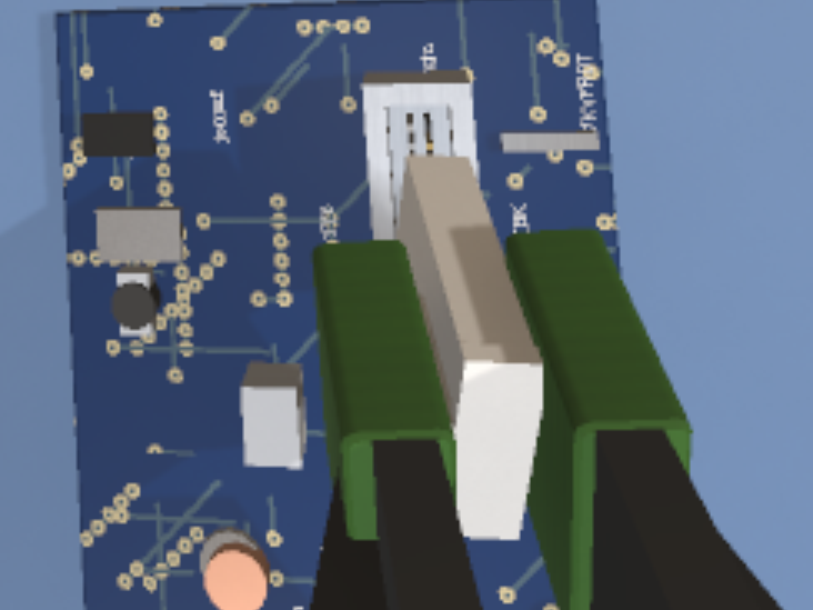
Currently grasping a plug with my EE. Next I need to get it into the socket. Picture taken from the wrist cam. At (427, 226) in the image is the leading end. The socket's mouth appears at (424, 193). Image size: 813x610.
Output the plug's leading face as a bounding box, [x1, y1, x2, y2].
[389, 152, 467, 296]
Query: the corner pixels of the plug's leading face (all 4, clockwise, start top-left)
(405, 152), (467, 154), (448, 296), (389, 294)
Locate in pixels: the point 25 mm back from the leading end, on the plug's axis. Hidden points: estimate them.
(480, 412)
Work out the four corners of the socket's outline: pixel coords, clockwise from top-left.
(385, 105), (450, 104), (464, 283), (398, 282)
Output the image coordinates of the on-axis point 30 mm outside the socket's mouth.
(430, 261)
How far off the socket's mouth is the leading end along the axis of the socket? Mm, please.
Unclear when looking along the axis: about 0 to 10 mm. A side view would help.
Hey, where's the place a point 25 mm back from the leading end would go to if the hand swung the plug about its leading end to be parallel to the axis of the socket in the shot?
(432, 290)
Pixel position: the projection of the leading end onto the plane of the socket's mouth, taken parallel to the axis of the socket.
(426, 214)
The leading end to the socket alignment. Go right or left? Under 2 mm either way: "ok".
ok
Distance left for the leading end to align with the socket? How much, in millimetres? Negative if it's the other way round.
0
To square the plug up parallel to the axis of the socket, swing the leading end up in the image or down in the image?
Down
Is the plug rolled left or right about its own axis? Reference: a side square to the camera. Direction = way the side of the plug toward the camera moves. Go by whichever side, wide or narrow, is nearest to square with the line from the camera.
Right
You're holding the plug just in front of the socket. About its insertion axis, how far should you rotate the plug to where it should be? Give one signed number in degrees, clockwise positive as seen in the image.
-7°
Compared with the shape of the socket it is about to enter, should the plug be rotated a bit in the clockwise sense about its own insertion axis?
No
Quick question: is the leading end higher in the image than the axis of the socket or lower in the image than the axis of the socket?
Lower
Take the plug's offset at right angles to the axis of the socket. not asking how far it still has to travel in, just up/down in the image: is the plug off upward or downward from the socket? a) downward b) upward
a
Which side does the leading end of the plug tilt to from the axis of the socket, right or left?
Left
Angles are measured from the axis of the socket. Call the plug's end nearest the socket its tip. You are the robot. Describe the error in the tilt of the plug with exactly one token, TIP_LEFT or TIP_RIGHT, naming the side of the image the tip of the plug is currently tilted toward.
TIP_LEFT
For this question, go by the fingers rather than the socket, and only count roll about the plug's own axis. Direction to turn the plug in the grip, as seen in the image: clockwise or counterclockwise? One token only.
counterclockwise
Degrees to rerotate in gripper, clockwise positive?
-7°
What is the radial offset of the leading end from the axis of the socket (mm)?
2 mm
